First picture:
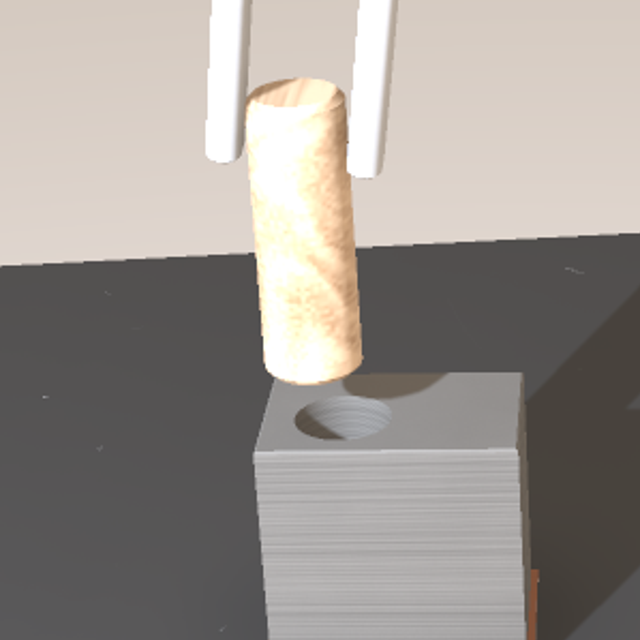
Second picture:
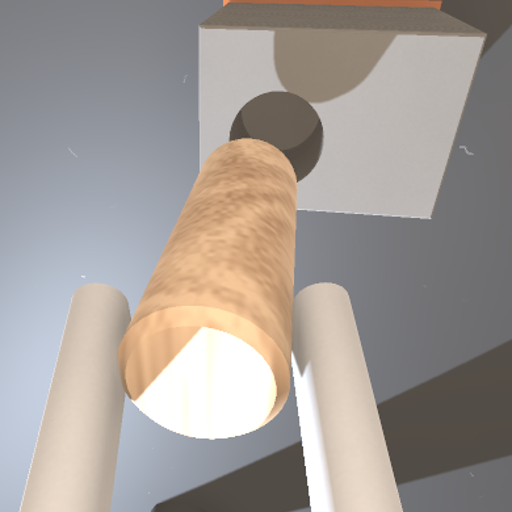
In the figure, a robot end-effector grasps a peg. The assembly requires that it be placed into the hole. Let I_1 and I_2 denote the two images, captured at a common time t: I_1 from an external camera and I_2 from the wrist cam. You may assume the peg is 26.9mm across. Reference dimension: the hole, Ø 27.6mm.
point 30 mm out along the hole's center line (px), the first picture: (336,320)

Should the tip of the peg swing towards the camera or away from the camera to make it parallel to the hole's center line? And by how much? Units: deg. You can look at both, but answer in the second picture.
0 degrees

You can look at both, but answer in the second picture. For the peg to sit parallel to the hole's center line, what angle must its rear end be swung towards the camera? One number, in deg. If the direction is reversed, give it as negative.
0
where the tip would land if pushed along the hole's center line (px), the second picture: (253,163)
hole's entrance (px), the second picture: (275,142)
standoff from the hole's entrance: 19 mm
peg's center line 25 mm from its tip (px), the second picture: (238,227)
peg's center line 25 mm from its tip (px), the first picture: (308,284)
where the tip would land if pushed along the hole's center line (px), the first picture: (318,428)
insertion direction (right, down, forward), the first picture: [0.06, 0.92, 0.38]
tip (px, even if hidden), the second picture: (247,187)
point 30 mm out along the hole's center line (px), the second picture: (270,179)

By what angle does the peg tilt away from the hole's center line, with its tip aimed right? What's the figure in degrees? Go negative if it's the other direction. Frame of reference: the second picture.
0

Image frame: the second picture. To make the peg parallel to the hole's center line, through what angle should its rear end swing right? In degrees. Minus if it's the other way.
0

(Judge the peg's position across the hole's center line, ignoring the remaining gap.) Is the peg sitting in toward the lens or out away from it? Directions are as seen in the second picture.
out

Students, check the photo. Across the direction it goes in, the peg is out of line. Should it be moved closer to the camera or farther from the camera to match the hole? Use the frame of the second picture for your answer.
Closer
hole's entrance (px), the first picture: (343,417)

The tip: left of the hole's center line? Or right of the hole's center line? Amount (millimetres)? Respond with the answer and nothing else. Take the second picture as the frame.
left, 5 mm

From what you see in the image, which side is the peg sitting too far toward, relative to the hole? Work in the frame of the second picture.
The left
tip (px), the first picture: (314,367)
